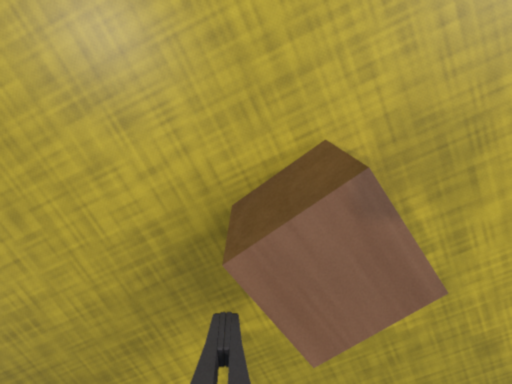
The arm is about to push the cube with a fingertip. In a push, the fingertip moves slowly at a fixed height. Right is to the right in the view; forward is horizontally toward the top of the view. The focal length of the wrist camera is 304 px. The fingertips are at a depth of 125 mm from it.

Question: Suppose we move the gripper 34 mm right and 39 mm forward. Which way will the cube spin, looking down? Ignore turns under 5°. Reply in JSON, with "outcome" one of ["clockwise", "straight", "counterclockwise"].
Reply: {"outcome": "clockwise"}

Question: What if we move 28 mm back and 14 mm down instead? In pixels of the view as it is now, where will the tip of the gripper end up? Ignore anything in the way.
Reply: [230, 346]

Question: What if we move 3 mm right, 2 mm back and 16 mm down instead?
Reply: [235, 299]
